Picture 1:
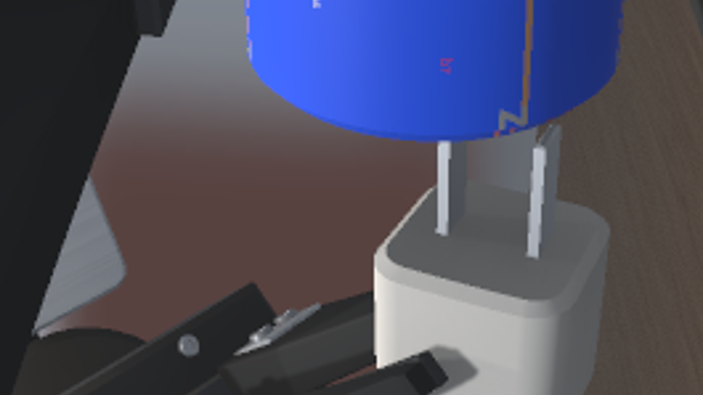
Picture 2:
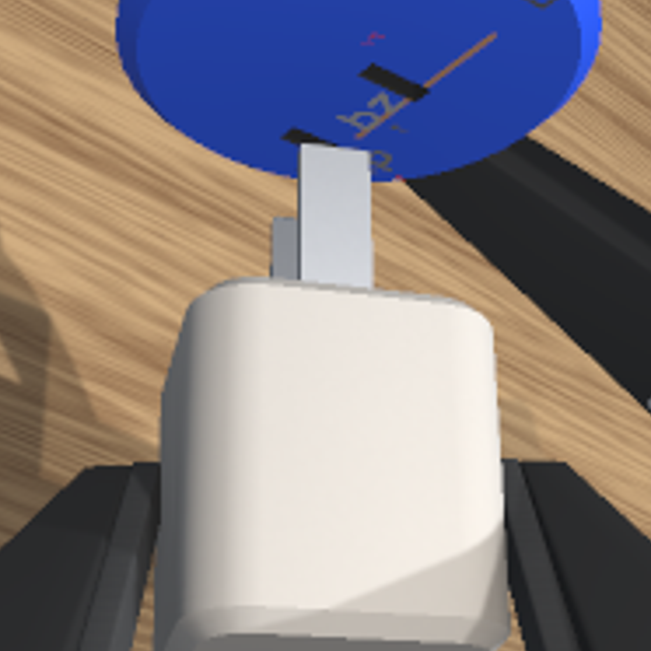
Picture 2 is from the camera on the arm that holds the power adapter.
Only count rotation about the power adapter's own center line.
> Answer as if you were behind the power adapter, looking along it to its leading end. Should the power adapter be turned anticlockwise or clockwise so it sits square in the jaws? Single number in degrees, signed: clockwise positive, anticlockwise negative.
-13
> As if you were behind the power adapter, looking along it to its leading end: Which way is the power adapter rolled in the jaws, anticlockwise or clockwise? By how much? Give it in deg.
clockwise, 13°
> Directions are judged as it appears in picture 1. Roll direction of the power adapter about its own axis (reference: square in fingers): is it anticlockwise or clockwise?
anticlockwise
